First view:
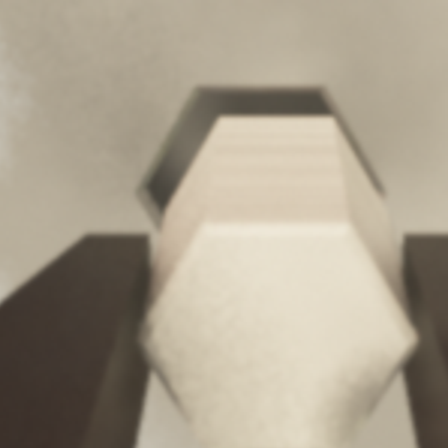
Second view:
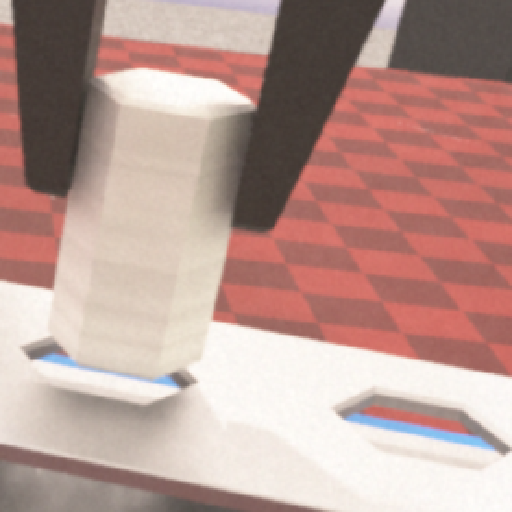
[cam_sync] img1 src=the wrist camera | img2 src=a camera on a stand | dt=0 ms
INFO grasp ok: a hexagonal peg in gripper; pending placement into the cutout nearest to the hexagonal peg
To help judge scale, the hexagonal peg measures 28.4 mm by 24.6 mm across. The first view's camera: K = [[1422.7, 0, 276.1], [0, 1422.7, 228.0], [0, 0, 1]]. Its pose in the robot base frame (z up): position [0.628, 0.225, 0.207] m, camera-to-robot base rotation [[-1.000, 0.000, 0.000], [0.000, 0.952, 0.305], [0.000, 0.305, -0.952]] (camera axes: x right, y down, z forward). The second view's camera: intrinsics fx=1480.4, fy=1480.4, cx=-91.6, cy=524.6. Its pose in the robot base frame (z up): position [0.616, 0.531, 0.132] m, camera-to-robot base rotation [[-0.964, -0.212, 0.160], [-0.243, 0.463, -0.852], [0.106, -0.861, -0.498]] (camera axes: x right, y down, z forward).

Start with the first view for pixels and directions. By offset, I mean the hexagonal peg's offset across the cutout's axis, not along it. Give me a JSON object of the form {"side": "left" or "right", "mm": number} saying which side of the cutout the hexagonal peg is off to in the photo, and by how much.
{"side": "right", "mm": 2}
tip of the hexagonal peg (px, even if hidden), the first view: [276, 207]
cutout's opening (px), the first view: [260, 193]
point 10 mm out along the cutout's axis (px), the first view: [259, 215]
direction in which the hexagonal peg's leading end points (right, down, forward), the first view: [0.00, -0.31, 0.95]
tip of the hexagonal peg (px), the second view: [122, 349]
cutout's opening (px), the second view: [108, 364]
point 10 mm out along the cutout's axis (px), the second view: [118, 313]
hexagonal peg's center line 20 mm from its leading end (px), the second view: [143, 244]
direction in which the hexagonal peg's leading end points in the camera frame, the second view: [-0.11, 0.86, 0.50]
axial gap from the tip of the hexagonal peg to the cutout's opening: 4 mm
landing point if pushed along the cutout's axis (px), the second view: [119, 368]
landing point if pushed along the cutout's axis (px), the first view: [276, 199]
